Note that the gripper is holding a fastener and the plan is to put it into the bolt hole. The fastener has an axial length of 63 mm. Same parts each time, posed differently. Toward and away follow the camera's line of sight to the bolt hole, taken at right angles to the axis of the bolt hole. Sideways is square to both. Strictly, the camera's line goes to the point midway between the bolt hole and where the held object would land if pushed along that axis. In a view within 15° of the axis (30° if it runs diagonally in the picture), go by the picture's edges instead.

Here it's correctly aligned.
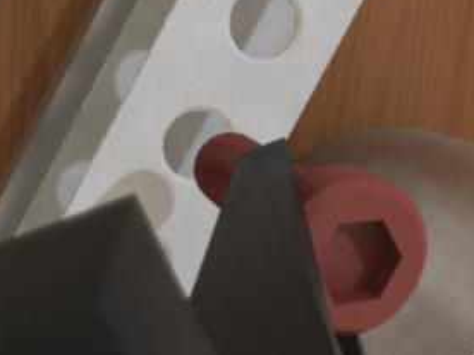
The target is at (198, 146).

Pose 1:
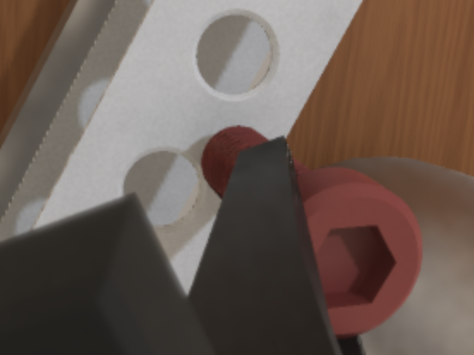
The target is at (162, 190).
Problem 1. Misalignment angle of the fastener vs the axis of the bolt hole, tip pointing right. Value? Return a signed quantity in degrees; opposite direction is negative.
2

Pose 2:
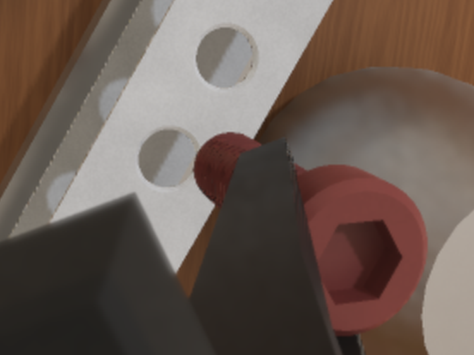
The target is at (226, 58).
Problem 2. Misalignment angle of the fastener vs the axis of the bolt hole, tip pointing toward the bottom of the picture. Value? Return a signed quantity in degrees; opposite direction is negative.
0

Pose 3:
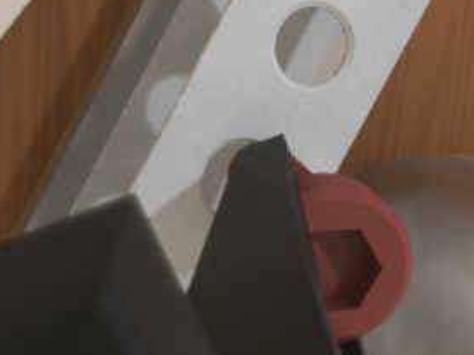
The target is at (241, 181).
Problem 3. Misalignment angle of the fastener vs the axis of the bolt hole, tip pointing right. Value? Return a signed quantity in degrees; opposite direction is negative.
10

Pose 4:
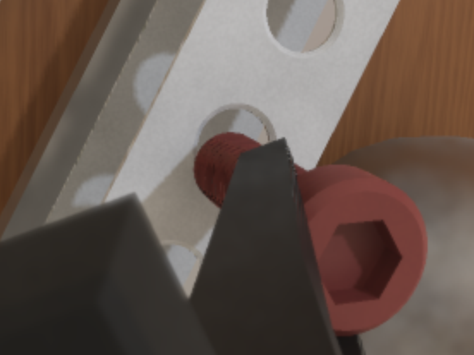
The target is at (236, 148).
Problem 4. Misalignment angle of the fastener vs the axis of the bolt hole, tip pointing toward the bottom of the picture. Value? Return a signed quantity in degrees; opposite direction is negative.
-4
